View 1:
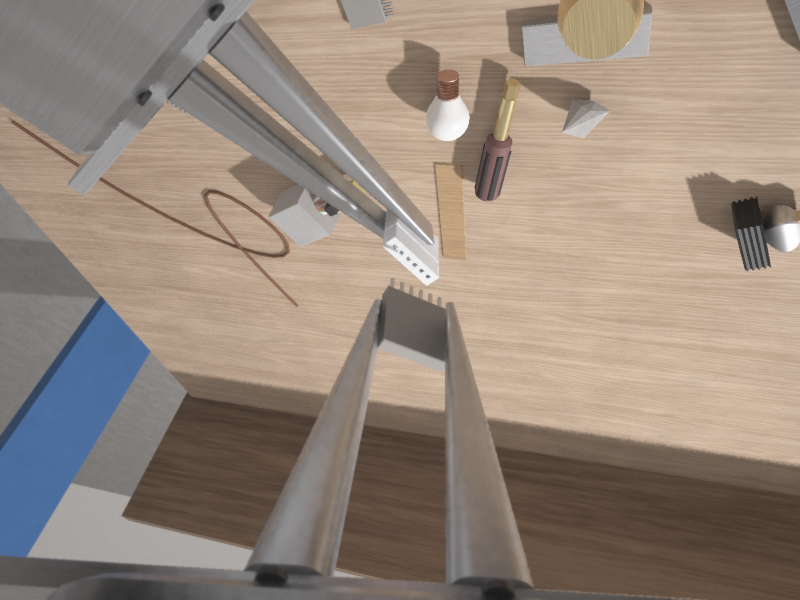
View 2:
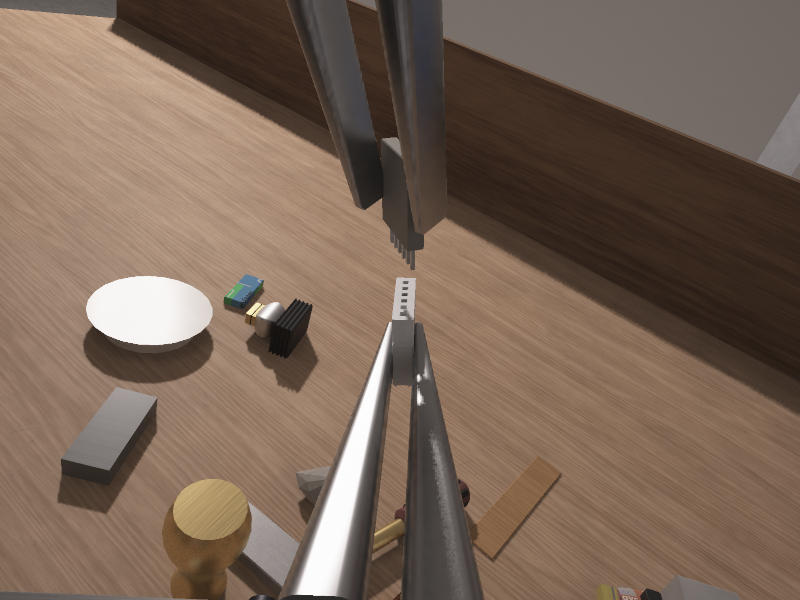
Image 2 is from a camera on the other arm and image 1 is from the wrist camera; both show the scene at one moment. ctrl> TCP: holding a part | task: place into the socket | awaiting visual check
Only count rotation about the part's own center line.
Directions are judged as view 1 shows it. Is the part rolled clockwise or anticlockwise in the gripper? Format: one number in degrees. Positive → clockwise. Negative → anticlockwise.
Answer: +27.4
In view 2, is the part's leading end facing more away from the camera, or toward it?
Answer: away
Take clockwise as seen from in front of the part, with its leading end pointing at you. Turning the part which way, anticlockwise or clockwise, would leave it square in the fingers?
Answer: clockwise
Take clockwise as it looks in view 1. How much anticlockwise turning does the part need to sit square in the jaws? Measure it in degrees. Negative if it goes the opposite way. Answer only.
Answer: +27.4
